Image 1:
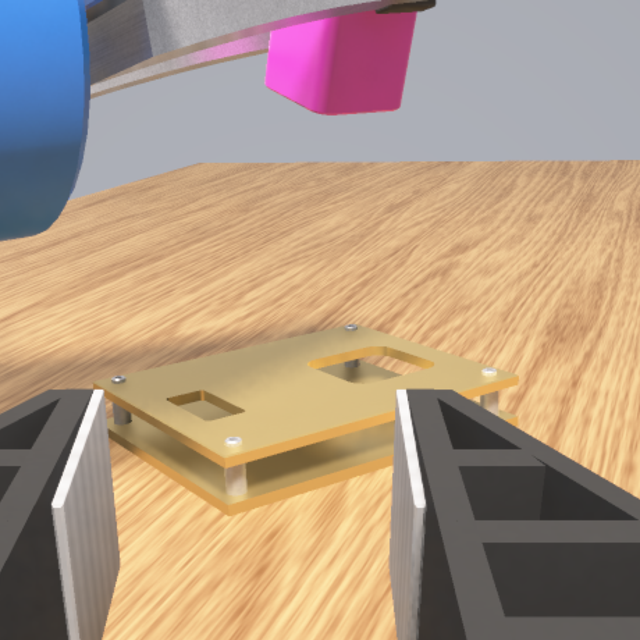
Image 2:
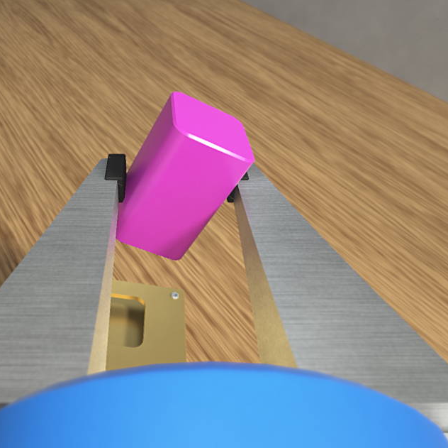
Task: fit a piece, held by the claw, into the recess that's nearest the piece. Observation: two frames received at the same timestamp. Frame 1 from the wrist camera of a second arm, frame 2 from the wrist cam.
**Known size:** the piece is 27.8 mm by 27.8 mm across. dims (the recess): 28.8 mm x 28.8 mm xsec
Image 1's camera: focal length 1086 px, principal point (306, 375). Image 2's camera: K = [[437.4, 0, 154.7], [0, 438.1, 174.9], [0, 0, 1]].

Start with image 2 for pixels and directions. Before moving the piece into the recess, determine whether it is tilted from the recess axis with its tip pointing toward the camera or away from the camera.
Toward

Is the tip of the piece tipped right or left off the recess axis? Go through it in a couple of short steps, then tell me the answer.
Tip at (147, 225)
30 mm back along its center line: (186, 163)
If it were straight, that would be at (163, 158)
The difference has a component of 24.5 px right
At about 3.05 px/mm, that's 24.5 / 3.05 = 8.0 mm
Its top leans asin(8.0 / 30) = 15° that way, so its tip points left
Final answer: Left

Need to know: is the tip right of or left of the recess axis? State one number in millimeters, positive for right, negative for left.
4.2

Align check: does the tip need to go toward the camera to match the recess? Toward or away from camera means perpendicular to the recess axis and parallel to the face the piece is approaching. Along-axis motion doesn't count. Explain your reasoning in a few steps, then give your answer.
Image 2: tip at (147, 225), recess at (115, 318)
Image 1: tip at (331, 97), recess at (370, 363)
Let g be the gap along the axis, d the offset away from image 2's camera, and s the offset to the right in image 2
s ≈ 4.2 mm
In image 2 it looks 33.7 mm out along the axis: 0.58 g + 0.81 d - 0.01 s = 33.7
In image 1 it looks 68.4 mm out along the axis: 0.96 g + 0.15 d - 0.25 s = 68.4
Solving: g = 74.1 mm, d = -11.4 mm
Final answer: No
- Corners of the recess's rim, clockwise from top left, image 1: (300, 363), (379, 344), (442, 364), (359, 386)
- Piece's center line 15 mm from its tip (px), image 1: (340, 37)
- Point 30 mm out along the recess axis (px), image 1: (367, 259)
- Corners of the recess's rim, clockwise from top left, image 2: (90, 290), (146, 298), (143, 348), (81, 340)
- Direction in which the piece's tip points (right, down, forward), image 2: [-0.44, 0.73, 0.51]
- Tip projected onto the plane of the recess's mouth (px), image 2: (119, 341)
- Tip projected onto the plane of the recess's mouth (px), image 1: (342, 374)
